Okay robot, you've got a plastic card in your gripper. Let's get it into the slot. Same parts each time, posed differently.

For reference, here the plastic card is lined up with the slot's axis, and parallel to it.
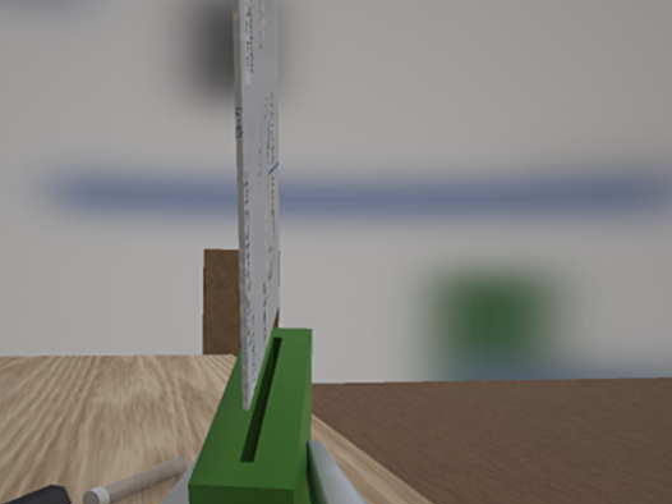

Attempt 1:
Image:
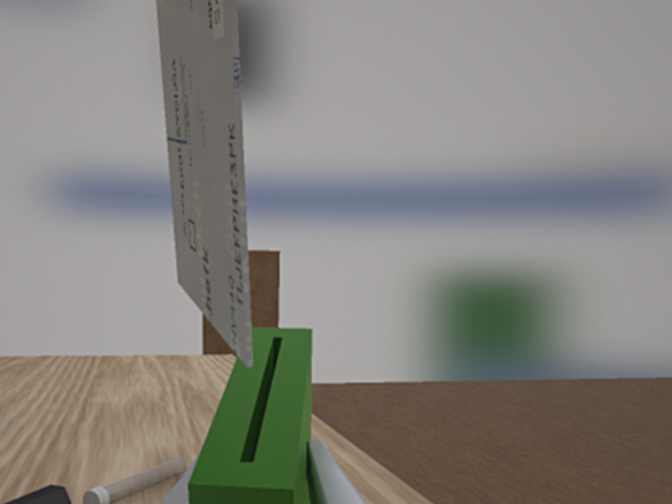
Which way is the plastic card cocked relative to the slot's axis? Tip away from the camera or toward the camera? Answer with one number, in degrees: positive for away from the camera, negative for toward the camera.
-1

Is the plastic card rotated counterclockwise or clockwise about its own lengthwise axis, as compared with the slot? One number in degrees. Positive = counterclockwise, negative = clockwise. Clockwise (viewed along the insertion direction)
24

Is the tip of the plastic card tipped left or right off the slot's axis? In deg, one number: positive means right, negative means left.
1
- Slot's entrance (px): (265, 386)
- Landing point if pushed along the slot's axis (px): (211, 387)
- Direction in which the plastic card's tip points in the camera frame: [0.04, 0.95, 0.30]
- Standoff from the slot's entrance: 14.2 mm

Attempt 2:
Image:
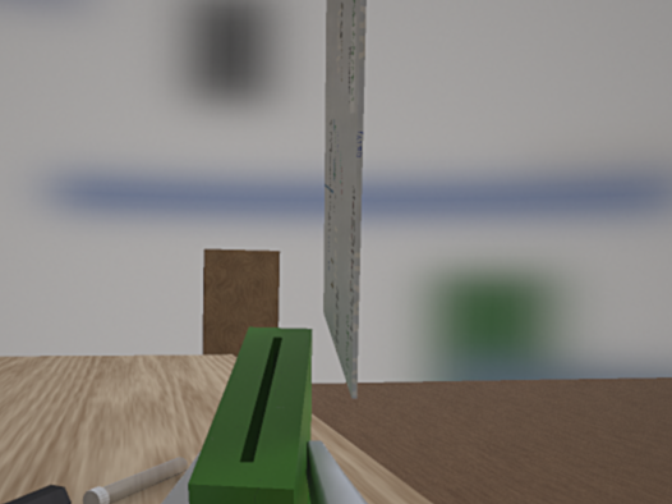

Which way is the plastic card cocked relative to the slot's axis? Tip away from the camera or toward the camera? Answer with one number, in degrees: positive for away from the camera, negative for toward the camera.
-3

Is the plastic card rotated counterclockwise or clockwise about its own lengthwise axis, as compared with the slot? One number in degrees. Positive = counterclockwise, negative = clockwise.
6

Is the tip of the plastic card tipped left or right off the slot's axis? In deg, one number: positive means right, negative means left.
0
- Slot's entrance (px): (265, 386)
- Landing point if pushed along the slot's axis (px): (336, 362)
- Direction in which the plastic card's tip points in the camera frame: [0.01, 0.97, 0.26]
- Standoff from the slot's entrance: 3.3 mm
